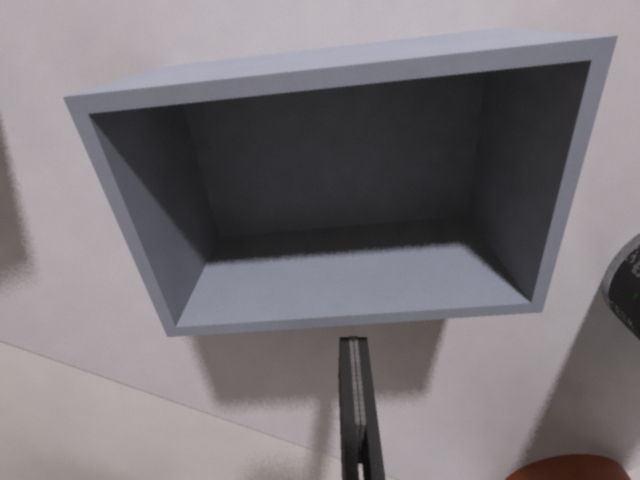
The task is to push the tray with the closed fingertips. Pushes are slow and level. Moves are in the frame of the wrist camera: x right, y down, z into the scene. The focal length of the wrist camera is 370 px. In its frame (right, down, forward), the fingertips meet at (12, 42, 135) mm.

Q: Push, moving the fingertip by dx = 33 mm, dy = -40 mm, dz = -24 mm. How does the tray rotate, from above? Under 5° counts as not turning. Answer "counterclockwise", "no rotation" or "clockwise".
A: counterclockwise
